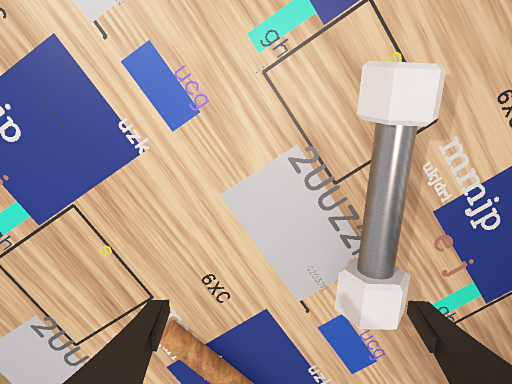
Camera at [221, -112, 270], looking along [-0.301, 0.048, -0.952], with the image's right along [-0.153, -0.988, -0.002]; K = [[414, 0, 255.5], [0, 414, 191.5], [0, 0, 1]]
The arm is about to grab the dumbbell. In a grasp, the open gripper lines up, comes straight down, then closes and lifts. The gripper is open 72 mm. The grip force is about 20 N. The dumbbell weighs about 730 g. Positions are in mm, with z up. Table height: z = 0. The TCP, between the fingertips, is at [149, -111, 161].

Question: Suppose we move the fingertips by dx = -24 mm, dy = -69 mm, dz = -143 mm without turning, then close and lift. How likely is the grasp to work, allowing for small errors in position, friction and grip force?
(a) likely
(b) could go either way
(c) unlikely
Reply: a
